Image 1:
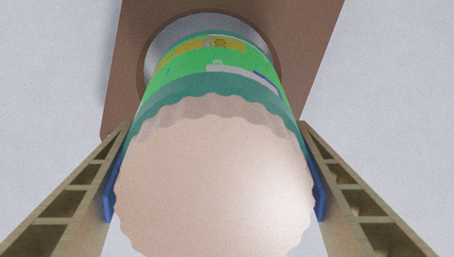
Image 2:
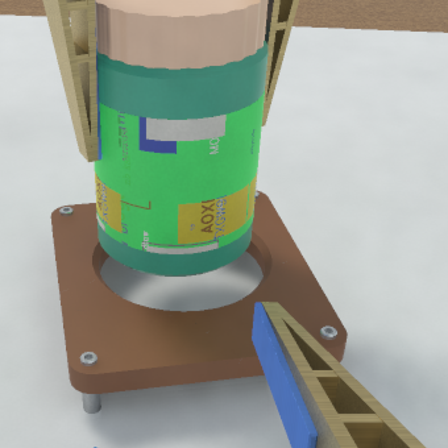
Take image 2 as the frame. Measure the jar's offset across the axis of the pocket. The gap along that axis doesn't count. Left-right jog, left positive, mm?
-2.4 mm
